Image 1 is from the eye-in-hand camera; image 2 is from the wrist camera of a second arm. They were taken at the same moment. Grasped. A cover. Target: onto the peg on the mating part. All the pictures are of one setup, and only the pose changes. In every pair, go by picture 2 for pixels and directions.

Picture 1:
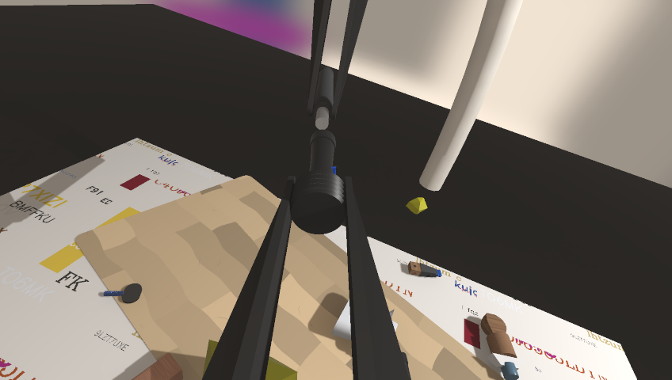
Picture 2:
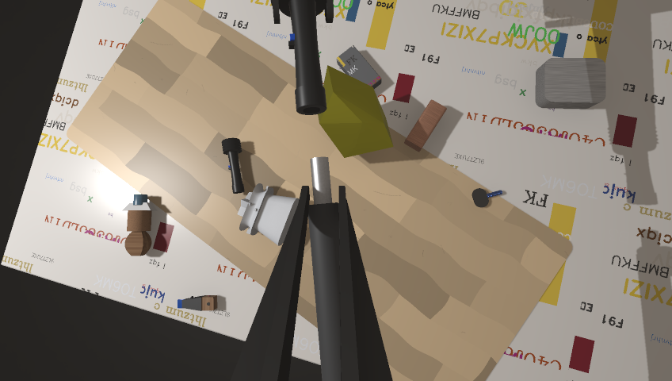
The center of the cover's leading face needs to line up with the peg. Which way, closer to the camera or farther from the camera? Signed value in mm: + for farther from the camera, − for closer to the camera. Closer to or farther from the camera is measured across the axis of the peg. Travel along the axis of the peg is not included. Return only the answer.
-1.1
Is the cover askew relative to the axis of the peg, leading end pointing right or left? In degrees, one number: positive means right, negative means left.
0
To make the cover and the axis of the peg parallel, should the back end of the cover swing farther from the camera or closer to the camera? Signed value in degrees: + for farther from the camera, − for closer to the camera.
-1
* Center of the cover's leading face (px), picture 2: x=311, y=110
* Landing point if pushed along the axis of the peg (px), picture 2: x=315, y=159

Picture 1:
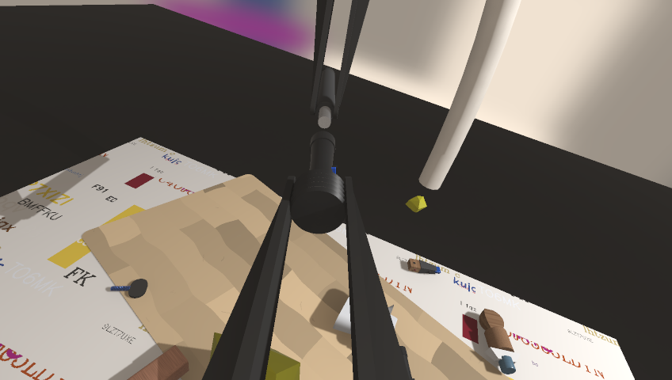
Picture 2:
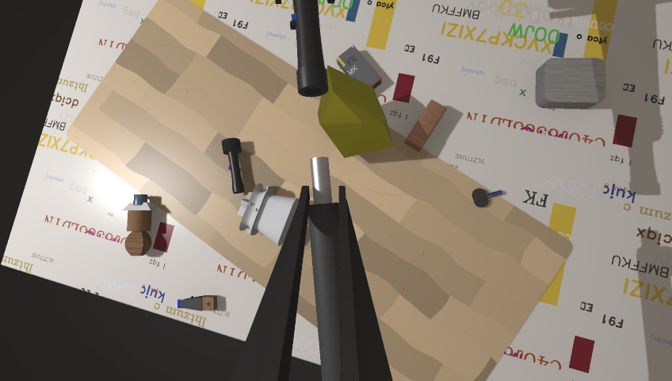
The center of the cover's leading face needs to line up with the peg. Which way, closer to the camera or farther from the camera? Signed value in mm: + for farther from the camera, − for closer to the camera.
0.0
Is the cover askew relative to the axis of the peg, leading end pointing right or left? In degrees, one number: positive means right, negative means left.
0
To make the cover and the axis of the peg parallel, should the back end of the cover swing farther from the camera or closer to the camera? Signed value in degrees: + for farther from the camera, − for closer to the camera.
0
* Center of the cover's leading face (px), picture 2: x=313, y=91
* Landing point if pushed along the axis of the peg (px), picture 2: x=319, y=158

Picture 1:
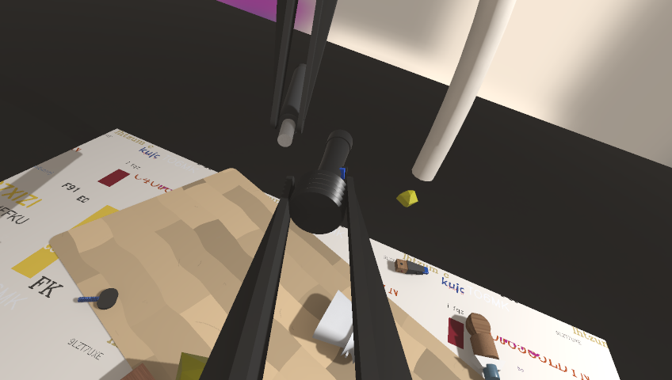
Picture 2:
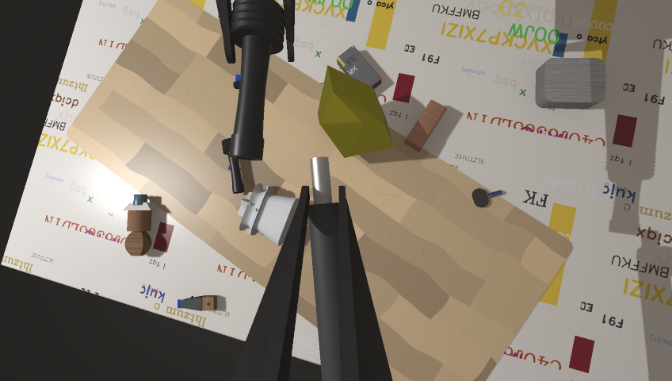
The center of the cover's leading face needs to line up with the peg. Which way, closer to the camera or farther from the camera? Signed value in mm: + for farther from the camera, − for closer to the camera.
0.4
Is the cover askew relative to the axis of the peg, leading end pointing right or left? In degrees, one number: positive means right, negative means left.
-10
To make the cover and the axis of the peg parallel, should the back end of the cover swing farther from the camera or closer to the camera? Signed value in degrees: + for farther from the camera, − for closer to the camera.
3
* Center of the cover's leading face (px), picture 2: x=246, y=158
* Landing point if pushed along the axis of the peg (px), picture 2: x=246, y=163

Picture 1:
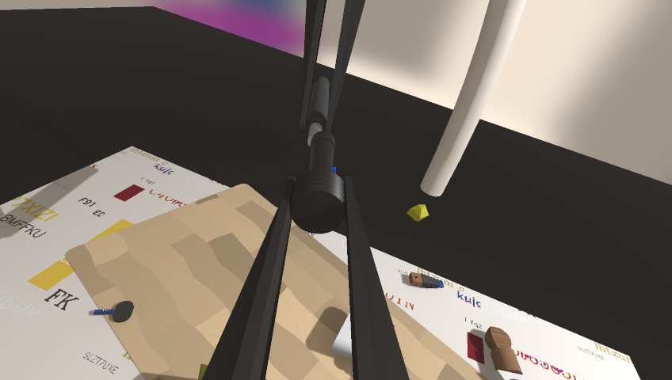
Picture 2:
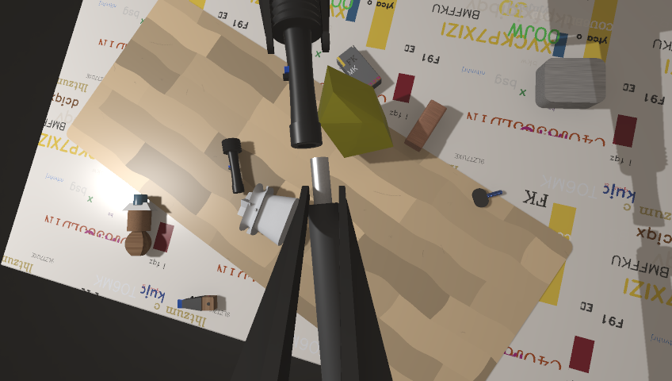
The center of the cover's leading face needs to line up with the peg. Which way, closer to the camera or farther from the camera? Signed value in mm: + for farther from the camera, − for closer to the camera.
2.7
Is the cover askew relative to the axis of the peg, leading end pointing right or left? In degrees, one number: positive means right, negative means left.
0
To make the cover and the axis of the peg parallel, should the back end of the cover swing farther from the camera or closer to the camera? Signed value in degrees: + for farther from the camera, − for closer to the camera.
0
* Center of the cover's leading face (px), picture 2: x=306, y=145
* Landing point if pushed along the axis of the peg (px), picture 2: x=308, y=158
